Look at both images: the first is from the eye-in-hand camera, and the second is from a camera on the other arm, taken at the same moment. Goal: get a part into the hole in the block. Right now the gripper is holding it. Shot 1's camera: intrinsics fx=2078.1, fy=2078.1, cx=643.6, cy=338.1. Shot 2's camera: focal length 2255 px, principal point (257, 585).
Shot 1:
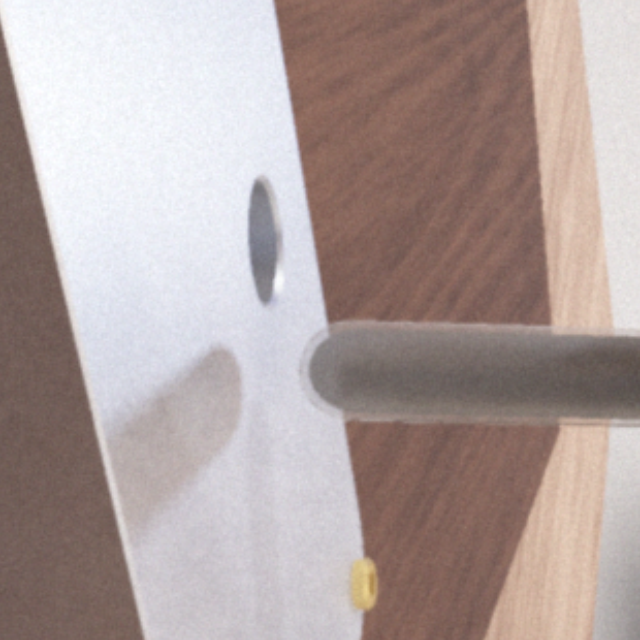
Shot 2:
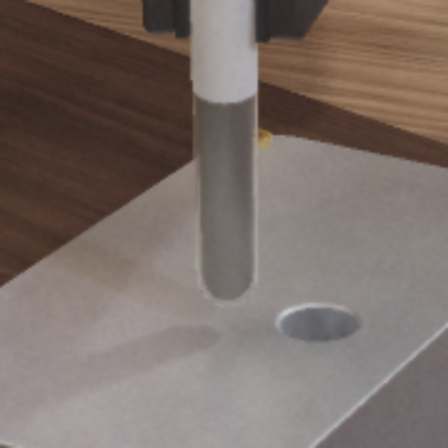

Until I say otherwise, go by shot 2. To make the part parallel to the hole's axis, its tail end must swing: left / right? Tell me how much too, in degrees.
Left, 1°
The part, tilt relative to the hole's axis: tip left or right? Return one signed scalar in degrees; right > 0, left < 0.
-1
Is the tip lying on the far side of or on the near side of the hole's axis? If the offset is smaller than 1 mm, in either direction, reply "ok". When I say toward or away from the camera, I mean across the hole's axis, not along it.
ok
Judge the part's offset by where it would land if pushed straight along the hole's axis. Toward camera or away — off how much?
0.8 mm toward the camera.
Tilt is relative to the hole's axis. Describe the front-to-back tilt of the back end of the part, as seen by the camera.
Leaning toward the camera
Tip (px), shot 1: (299, 369)
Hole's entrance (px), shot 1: (266, 242)
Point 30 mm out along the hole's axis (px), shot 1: (617, 224)
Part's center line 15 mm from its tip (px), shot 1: (482, 374)
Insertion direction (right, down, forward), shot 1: [-1.00, 0.05, 0.08]
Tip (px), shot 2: (228, 300)
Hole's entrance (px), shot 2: (318, 322)
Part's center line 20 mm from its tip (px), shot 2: (226, 173)
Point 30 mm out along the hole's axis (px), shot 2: (318, 113)
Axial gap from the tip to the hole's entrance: 3.8 mm
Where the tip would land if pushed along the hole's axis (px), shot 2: (228, 326)
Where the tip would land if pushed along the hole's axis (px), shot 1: (254, 371)
